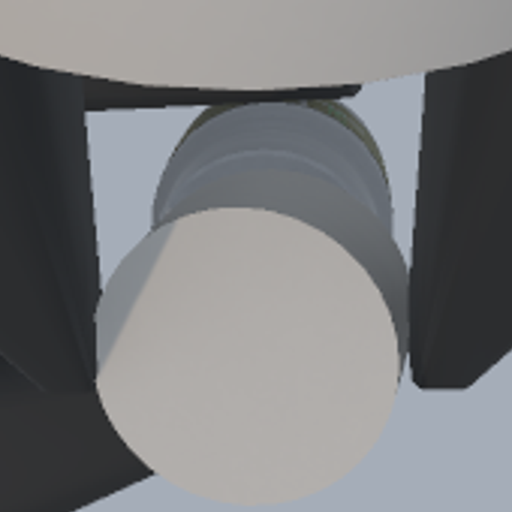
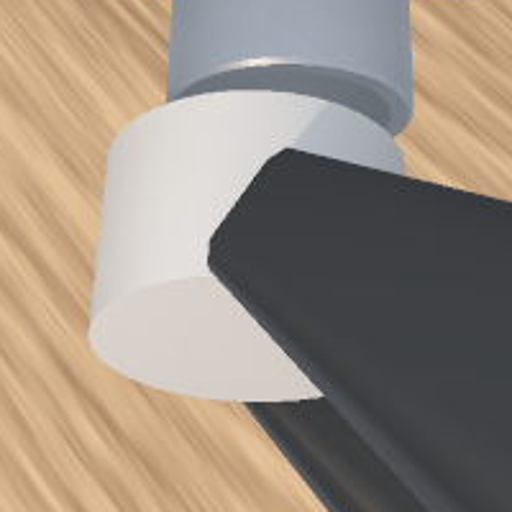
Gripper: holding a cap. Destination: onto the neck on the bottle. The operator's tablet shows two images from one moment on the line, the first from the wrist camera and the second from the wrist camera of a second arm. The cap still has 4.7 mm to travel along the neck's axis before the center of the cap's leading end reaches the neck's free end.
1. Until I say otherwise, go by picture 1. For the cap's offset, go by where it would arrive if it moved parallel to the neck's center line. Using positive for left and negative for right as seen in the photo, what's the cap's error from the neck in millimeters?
-1.1 mm
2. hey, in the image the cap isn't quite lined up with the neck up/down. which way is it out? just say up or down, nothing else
down
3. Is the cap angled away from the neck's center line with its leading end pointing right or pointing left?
right
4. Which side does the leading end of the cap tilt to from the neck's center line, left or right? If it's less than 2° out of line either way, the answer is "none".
right
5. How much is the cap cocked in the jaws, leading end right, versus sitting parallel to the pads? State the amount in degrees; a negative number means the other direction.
10
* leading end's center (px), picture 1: x=274, y=307
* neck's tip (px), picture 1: x=265, y=266
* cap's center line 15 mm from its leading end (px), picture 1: x=246, y=353
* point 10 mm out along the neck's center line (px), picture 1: x=260, y=291
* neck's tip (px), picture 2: x=289, y=116
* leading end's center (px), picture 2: x=256, y=167
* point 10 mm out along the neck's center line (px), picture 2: x=288, y=218
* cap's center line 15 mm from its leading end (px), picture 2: x=251, y=321
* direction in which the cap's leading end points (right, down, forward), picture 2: [0.01, -0.79, 0.62]
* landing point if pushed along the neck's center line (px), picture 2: x=257, y=120
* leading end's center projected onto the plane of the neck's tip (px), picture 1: x=275, y=294
